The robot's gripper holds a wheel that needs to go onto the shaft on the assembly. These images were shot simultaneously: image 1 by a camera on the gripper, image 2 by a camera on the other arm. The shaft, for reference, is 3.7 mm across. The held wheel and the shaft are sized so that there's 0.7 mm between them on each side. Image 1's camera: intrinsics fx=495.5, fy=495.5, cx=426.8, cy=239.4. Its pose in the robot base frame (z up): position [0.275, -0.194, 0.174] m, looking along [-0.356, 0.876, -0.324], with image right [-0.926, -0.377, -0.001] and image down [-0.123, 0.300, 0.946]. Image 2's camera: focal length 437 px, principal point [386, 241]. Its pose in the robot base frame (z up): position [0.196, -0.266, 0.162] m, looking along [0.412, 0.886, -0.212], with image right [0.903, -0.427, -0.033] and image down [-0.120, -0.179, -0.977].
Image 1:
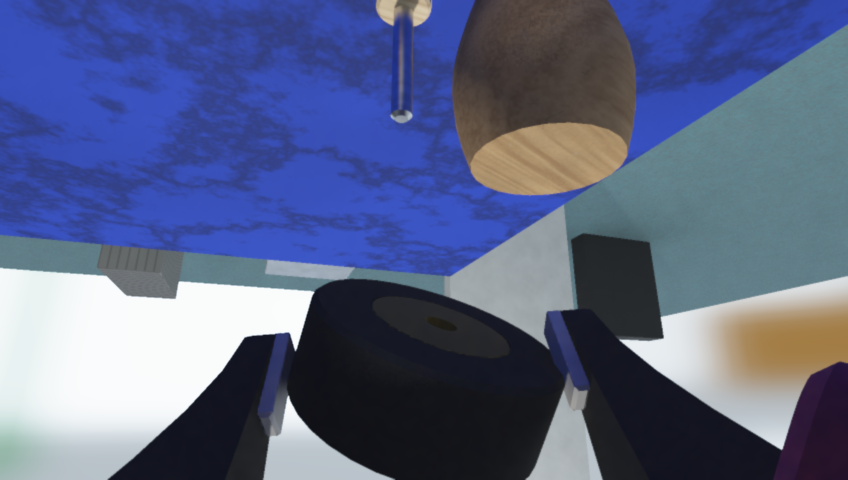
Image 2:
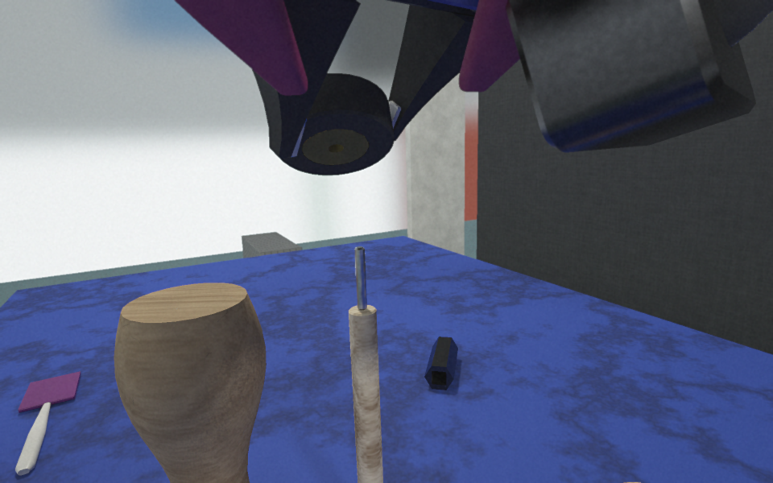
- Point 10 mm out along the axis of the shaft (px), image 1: [400, 171]
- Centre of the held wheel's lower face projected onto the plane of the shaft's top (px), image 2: [341, 249]
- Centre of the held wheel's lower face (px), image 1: [441, 323]
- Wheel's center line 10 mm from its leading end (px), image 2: [332, 122]
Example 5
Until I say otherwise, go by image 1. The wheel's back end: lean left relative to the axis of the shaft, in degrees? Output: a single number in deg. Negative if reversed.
17
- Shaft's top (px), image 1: [401, 119]
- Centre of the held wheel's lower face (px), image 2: [335, 148]
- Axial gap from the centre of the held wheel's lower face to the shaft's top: 34.8 mm
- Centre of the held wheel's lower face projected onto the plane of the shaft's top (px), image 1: [439, 126]
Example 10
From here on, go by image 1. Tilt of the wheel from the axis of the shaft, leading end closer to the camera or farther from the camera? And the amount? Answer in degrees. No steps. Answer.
27° closer
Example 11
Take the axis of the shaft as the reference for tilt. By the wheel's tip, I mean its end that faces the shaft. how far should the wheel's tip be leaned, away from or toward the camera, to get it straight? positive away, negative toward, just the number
+27°
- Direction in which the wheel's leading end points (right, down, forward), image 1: [0.30, -0.95, -0.13]
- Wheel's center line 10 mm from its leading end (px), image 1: [421, 382]
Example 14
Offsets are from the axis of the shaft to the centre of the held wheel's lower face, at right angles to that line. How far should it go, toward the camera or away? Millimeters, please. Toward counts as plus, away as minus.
+2.1 mm
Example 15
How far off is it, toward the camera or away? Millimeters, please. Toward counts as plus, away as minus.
-2.1 mm
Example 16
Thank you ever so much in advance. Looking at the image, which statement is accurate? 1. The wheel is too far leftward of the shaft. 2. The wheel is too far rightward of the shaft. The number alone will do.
2
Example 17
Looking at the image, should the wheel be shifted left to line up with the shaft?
Yes
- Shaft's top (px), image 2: [359, 247]
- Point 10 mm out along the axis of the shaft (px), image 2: [358, 219]
